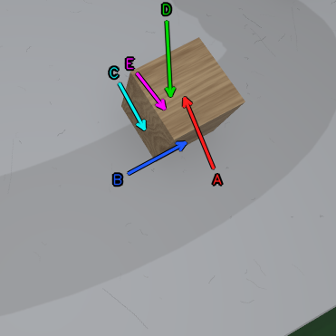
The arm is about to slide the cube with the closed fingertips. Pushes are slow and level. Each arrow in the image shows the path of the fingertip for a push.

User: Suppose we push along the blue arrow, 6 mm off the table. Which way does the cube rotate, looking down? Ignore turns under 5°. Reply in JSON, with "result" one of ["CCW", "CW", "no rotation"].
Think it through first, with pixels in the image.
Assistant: The push goes from (128, 173) to (184, 143).
In the image, it goes mostly right.
The center of mass is at (175, 104). Projected to the push's height, it's at (168, 115).
The push's line passes below the center of mass.
Pushing right, below the center of mass, turns it counterclockwise.
Answer: {"result": "CCW"}
